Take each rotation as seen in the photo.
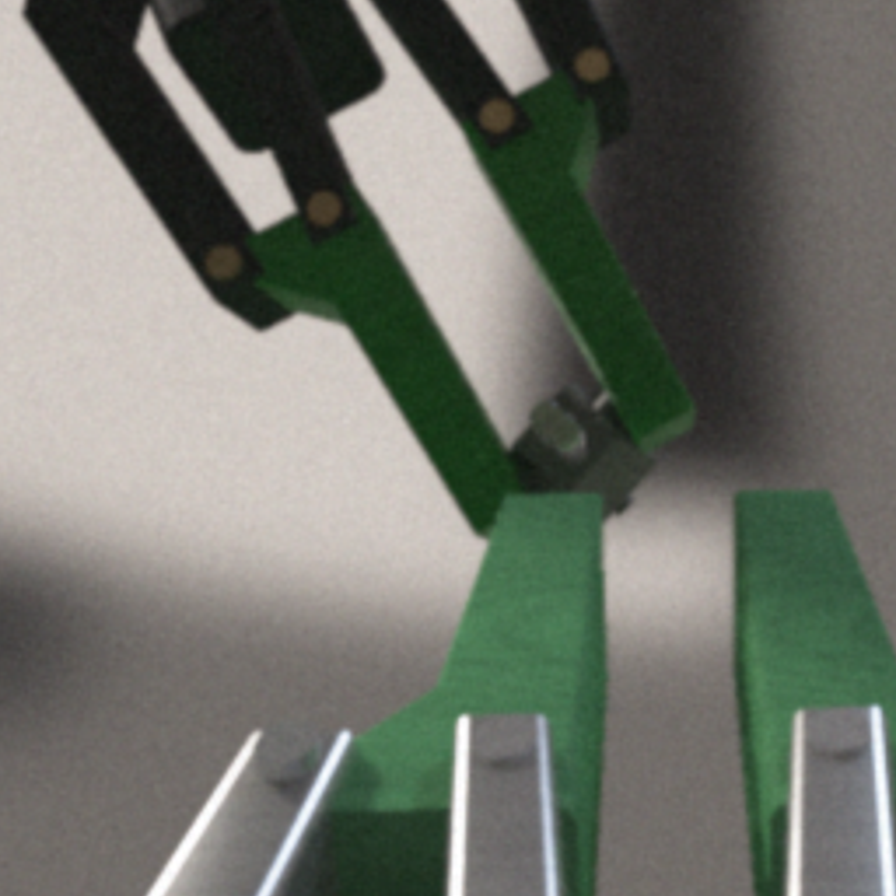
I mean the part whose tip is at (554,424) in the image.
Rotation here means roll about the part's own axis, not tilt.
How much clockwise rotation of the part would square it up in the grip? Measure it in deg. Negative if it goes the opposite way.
18.2
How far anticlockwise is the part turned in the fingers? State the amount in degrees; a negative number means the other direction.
18.2
